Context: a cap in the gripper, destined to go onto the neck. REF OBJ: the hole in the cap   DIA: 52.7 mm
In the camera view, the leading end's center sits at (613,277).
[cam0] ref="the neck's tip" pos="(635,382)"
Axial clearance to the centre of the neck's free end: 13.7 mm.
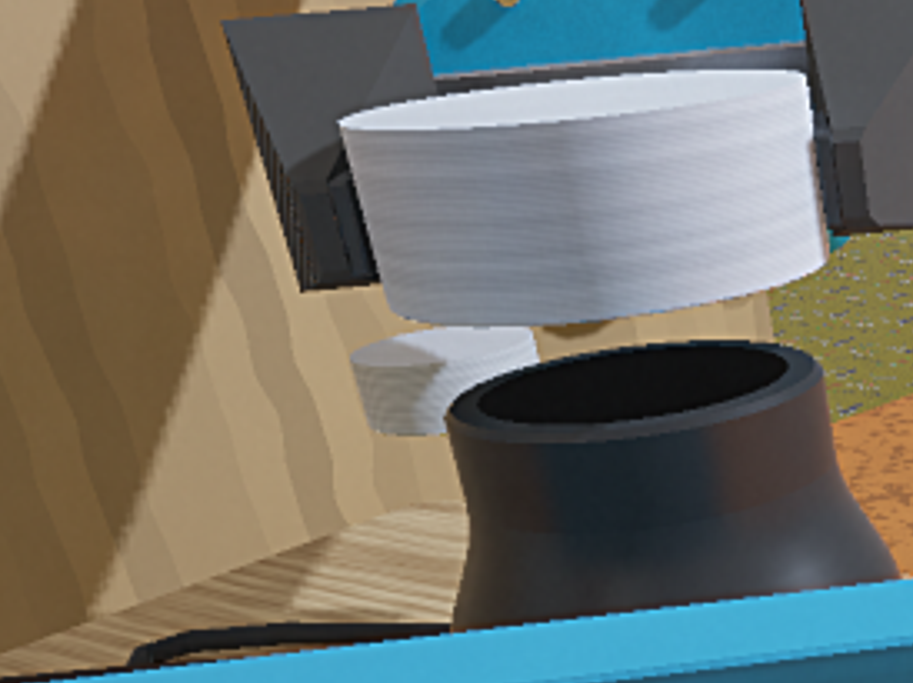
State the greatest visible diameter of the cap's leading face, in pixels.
443

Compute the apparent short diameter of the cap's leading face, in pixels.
75

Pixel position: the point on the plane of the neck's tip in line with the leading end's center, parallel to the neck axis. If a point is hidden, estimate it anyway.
(635,383)

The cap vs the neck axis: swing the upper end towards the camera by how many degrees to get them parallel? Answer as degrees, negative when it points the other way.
0
